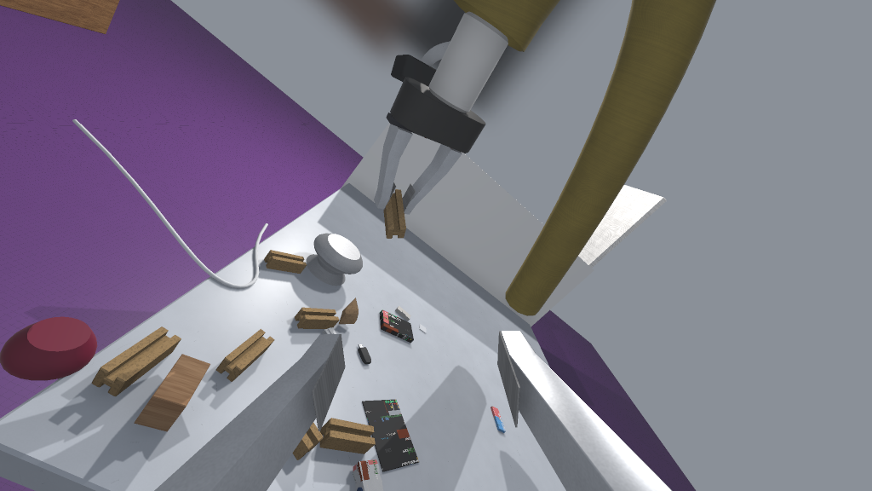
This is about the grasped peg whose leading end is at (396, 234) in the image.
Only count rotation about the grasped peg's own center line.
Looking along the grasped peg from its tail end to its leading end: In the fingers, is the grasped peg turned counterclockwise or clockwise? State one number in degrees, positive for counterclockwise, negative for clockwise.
-23

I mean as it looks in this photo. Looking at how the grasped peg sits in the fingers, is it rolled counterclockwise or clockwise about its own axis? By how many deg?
23 deg counterclockwise

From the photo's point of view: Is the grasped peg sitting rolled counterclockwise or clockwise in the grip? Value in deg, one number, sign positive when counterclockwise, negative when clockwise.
23

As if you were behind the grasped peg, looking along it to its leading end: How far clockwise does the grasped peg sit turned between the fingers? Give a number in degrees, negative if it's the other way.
23
